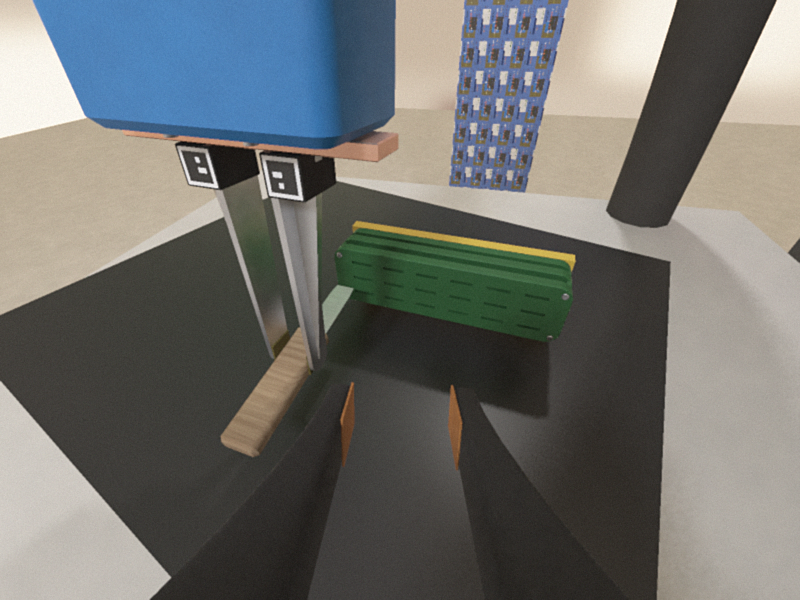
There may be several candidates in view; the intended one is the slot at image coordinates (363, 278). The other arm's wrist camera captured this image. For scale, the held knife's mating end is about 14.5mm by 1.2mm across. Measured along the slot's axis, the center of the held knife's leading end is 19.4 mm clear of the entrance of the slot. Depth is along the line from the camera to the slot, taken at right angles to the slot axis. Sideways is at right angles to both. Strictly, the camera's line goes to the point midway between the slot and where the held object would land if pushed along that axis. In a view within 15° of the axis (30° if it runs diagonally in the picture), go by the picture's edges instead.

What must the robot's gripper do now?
Tilt the held knife's tail end 3 degrees left and 5 degrees toward the camera, pivoting on its tip. Shift the held knife 0.0066 m right and 0.0013 m away from the camera. Then push it straight in.
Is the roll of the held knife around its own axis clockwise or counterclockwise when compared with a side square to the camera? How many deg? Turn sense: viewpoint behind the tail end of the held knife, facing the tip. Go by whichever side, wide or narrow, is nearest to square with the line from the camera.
counterclockwise, 32 degrees
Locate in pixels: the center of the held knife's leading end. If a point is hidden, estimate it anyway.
[345, 287]
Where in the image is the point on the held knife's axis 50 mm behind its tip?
[311, 338]
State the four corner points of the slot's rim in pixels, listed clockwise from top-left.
[353, 275], [372, 279], [372, 281], [353, 278]
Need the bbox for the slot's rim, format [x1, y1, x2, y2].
[353, 275, 372, 281]
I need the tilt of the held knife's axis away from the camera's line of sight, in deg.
51 degrees
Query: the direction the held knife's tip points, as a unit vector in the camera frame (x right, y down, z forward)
[0.33, -0.67, 0.66]
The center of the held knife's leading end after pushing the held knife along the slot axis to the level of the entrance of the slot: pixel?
[356, 272]
